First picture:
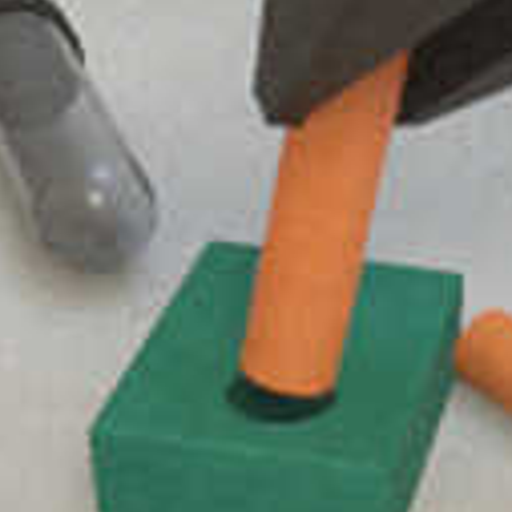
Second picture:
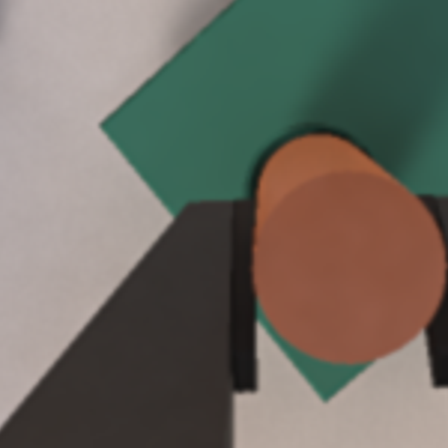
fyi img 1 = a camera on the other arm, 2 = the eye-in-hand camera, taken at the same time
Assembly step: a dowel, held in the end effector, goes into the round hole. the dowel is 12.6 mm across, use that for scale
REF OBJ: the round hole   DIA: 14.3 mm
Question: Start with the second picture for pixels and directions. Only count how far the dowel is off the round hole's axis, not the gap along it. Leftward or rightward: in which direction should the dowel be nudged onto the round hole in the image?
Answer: Leftward
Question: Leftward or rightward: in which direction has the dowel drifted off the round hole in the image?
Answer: Rightward
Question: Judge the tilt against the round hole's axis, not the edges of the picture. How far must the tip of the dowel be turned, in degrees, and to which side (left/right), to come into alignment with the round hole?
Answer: 14 degrees, right
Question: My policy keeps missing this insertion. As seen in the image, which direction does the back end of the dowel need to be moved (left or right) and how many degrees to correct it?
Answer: Left, 14 degrees
